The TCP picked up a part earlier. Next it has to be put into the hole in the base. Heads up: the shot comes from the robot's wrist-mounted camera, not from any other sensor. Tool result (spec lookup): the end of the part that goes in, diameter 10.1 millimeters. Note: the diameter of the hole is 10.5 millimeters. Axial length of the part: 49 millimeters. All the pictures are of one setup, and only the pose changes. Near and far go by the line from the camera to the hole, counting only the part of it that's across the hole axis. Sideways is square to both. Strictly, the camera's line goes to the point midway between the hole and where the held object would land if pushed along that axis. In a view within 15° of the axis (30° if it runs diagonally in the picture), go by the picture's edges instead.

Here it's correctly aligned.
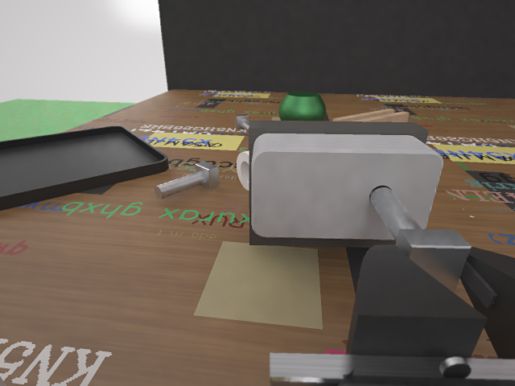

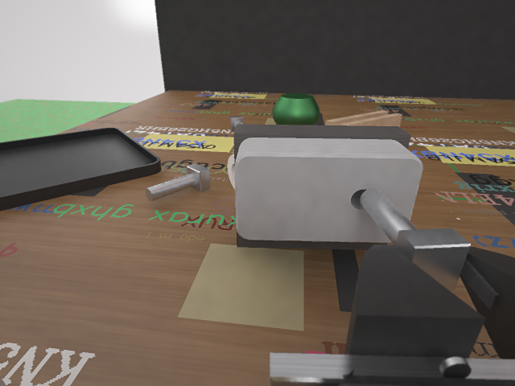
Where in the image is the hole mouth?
(362, 199)
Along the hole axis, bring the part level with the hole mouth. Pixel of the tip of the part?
(369, 195)
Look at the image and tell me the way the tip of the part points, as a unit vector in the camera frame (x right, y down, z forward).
[-0.09, -0.42, 0.90]

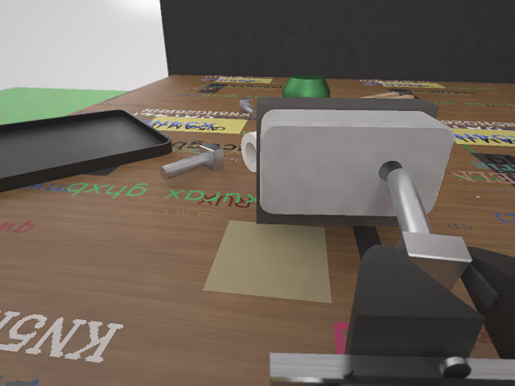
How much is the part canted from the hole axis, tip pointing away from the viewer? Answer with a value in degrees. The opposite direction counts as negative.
-5
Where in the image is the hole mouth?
(390, 171)
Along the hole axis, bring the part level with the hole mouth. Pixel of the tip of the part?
(393, 171)
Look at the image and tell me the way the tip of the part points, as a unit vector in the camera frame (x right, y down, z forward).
[0.14, -0.64, 0.75]

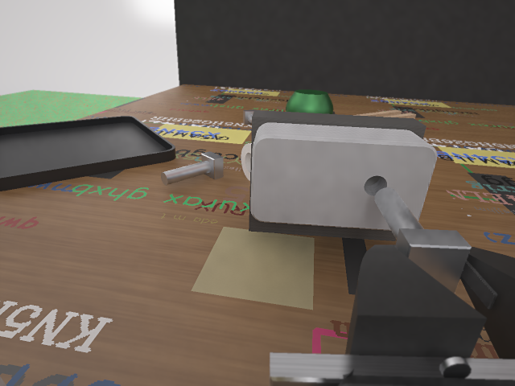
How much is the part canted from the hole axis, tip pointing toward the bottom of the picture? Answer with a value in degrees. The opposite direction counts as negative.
0
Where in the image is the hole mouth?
(375, 186)
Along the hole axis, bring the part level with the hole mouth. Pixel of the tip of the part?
(380, 189)
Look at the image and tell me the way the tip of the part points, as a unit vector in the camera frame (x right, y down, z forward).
[0.07, -0.43, 0.90]

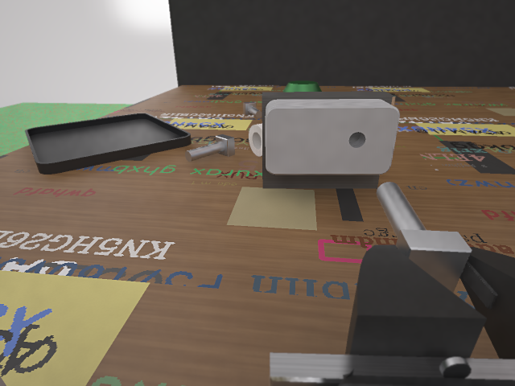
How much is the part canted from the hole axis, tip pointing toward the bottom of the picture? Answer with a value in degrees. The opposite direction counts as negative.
-4
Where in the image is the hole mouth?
(357, 140)
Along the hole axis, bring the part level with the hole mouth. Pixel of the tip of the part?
(350, 144)
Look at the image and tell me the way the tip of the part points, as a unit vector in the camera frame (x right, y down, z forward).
[0.07, -0.49, 0.87]

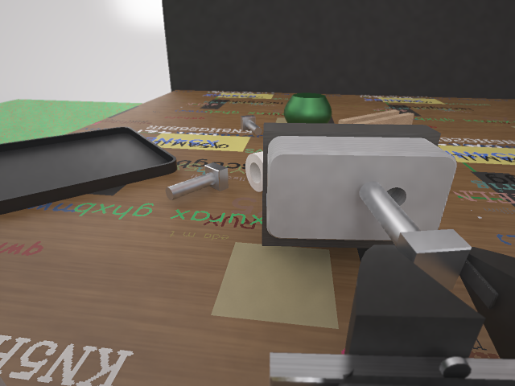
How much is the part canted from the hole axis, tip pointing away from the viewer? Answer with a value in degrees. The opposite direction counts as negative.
-9
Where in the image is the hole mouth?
(394, 197)
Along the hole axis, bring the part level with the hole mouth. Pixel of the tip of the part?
(367, 187)
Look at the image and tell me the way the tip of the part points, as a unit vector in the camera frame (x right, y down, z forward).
[-0.11, -0.50, 0.86]

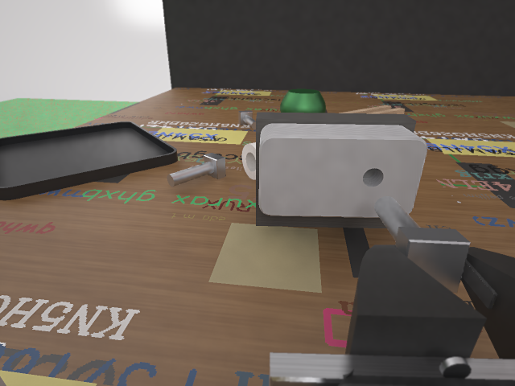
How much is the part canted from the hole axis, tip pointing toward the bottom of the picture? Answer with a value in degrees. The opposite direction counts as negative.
6
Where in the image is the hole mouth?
(373, 177)
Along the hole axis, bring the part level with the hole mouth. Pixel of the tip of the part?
(370, 184)
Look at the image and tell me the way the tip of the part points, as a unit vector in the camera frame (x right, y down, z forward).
[0.08, -0.33, 0.94]

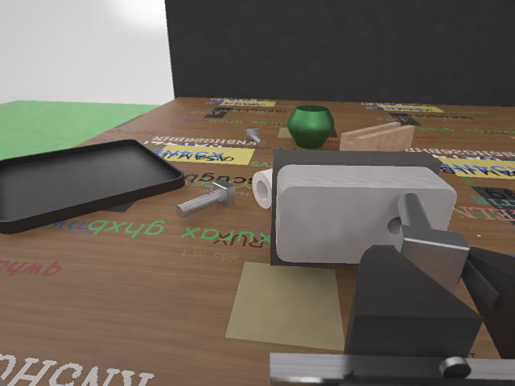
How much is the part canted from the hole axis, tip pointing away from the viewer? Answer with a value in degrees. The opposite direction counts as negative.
13
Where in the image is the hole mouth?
(398, 225)
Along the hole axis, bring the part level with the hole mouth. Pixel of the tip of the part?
(403, 196)
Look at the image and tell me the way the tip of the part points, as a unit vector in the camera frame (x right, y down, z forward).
[0.30, -0.36, 0.88]
